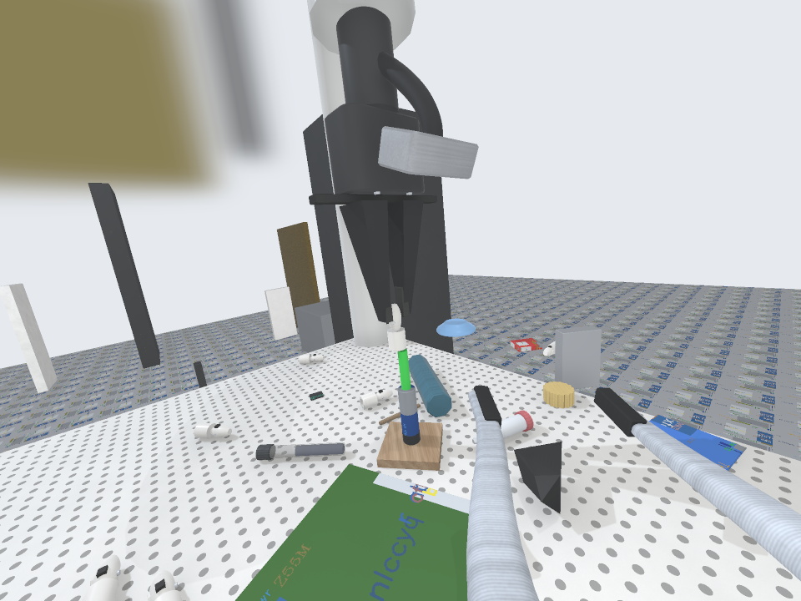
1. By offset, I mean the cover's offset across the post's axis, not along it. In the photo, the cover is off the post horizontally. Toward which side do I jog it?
The right side
